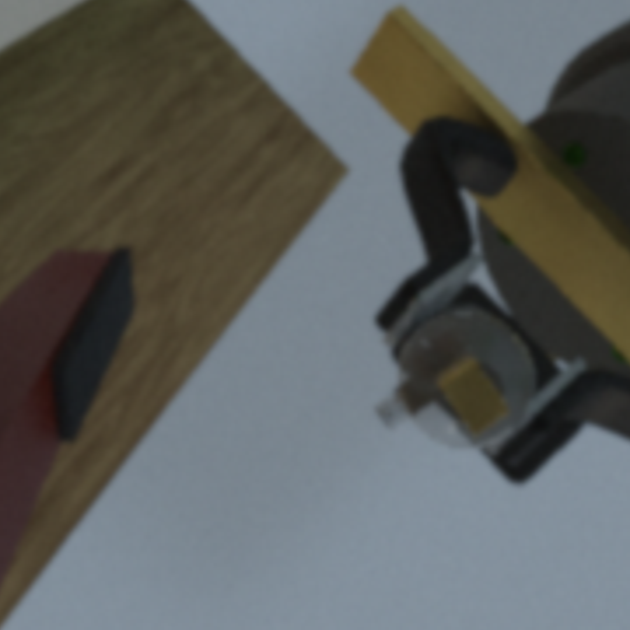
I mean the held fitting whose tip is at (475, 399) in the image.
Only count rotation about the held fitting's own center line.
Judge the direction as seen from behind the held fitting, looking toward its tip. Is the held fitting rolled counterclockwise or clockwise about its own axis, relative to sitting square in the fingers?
Counterclockwise
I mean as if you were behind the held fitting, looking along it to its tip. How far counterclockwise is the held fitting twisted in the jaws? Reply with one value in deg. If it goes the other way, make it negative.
8.2
